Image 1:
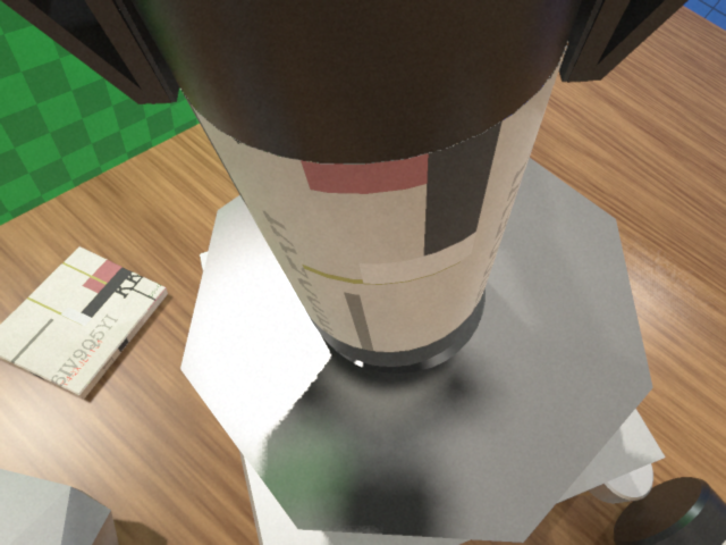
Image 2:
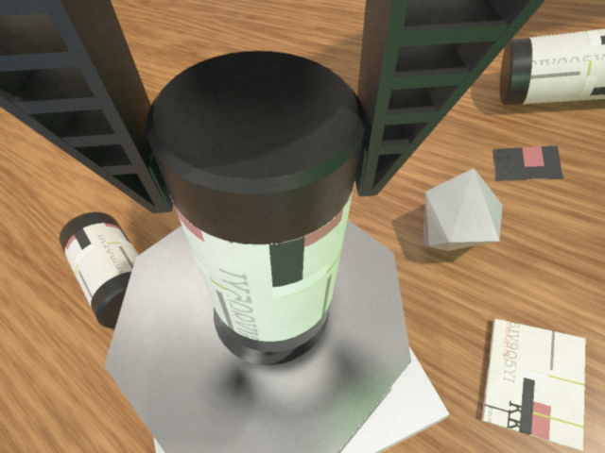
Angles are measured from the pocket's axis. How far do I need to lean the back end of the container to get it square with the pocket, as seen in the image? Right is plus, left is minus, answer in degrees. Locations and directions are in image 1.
3°
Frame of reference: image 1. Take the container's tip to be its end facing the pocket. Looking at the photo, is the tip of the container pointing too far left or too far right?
It's pointing too far right.
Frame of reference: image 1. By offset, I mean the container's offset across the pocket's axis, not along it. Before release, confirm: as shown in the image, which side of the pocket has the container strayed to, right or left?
Left
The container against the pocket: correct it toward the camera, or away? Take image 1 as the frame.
away
